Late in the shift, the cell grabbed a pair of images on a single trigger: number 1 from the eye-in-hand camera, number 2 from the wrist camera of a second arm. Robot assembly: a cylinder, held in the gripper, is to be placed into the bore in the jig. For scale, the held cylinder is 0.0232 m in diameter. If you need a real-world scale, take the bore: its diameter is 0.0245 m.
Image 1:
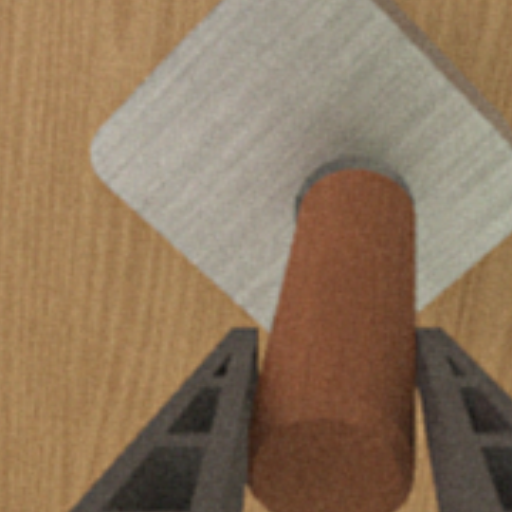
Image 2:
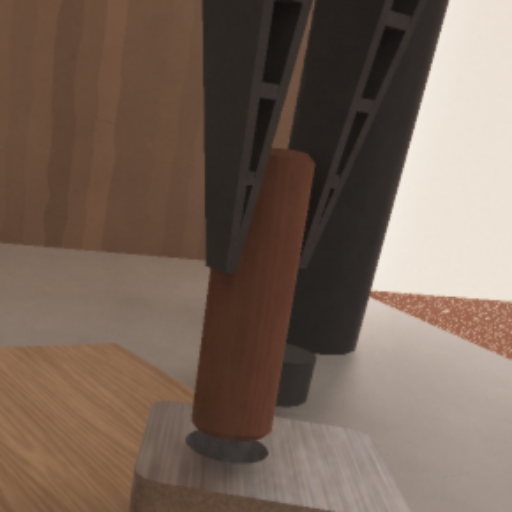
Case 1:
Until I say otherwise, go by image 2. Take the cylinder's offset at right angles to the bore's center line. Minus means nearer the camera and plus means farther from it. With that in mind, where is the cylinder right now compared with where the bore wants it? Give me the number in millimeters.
-1 mm

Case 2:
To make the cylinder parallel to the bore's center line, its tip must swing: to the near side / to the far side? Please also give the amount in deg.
Far side, 7°
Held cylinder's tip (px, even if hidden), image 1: [358, 218]
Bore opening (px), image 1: [354, 213]
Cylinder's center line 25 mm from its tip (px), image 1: [350, 283]
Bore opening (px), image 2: [226, 445]
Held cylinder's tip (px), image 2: [230, 431]
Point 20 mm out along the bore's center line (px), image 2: [239, 381]
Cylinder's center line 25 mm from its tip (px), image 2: [242, 345]
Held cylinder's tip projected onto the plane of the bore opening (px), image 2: [227, 446]
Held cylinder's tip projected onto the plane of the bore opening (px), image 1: [357, 210]
